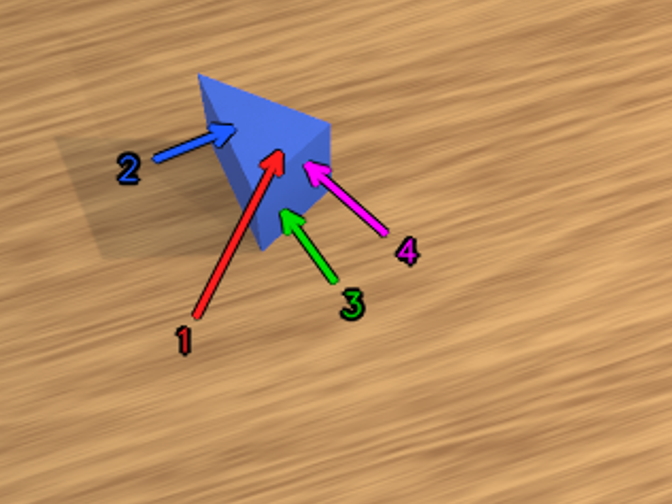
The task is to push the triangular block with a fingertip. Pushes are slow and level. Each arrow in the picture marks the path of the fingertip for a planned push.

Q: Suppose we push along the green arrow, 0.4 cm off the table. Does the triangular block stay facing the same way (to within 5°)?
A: Yes.
